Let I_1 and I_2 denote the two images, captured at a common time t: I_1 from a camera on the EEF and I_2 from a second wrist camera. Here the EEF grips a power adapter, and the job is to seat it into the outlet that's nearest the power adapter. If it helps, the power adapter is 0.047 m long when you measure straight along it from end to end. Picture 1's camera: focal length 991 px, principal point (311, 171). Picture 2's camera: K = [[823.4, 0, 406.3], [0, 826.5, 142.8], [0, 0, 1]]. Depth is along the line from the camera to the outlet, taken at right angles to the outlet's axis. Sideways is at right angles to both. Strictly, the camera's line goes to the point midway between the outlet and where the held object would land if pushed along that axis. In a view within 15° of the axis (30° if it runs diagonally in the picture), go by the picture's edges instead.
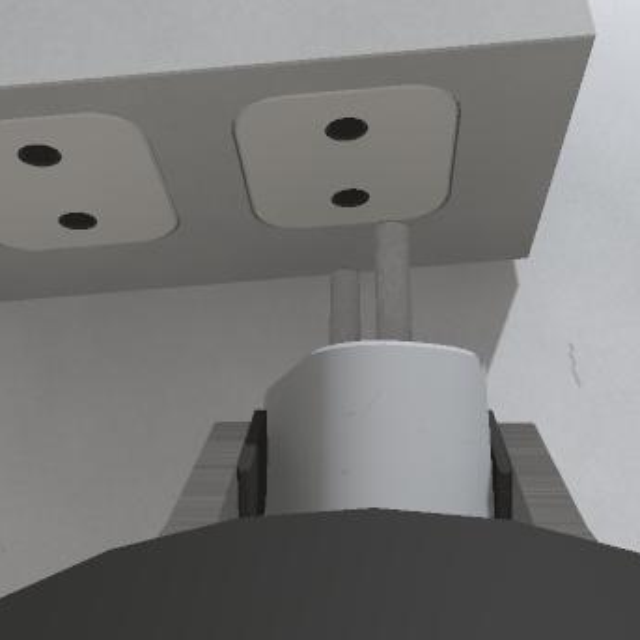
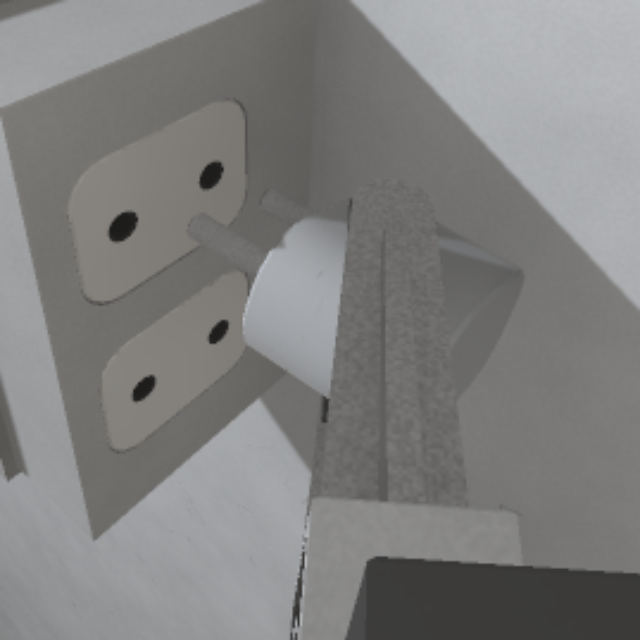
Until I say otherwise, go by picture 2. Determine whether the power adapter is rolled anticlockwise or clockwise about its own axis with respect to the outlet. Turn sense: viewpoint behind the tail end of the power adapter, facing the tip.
clockwise
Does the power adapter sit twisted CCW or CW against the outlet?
It sits twisted 20° CW.
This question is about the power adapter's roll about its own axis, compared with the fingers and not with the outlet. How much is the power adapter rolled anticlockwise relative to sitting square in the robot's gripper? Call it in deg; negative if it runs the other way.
-20
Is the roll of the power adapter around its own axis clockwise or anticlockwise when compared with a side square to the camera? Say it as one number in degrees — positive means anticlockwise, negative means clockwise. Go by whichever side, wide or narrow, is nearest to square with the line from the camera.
30
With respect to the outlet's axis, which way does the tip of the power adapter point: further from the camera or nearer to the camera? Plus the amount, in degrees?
nearer, 7°
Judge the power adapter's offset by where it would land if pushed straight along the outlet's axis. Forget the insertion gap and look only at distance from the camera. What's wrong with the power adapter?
Too far from the camera.
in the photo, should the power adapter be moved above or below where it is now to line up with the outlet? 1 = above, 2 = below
2
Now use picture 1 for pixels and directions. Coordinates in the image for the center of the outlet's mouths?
(348, 165)
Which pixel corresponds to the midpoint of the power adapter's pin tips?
(366, 249)
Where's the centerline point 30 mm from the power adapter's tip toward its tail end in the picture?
(369, 475)
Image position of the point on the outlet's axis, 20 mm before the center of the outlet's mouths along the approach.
(361, 299)
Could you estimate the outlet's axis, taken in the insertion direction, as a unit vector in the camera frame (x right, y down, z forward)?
[-0.06, -0.86, 0.50]
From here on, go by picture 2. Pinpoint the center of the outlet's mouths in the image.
(169, 199)
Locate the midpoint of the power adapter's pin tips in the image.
(232, 210)
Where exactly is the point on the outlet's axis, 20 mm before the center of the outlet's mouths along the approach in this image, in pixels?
(253, 254)
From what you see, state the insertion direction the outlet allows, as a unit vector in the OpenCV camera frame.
[-0.80, -0.40, 0.44]
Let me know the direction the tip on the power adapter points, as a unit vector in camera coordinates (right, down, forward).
[-0.84, -0.43, 0.34]
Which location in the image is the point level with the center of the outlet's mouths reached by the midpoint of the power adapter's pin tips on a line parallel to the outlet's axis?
(187, 182)
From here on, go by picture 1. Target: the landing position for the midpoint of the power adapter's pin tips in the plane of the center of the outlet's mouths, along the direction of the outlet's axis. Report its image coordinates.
(359, 179)
